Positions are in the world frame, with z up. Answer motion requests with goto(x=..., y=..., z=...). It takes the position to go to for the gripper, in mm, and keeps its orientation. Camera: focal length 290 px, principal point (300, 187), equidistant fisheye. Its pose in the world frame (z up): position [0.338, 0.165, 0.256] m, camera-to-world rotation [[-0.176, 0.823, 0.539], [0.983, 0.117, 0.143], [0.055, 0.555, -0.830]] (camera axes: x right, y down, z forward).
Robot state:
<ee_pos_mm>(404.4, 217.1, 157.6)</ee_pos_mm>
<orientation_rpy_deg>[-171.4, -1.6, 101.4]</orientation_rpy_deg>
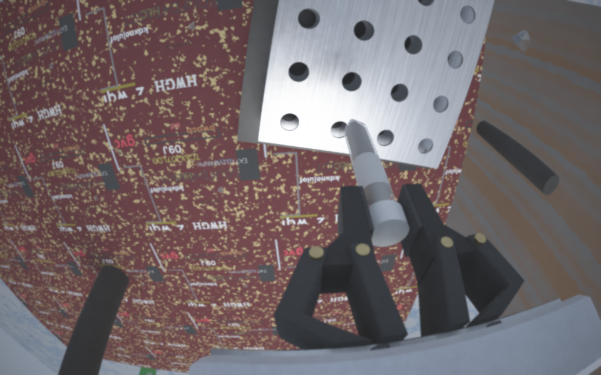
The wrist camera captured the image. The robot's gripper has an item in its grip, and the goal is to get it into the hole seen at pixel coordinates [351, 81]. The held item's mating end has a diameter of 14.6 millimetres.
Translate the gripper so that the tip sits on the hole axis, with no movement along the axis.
goto(x=387.1, y=222.0, z=157.6)
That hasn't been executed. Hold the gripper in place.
goto(x=404.4, y=217.1, z=157.6)
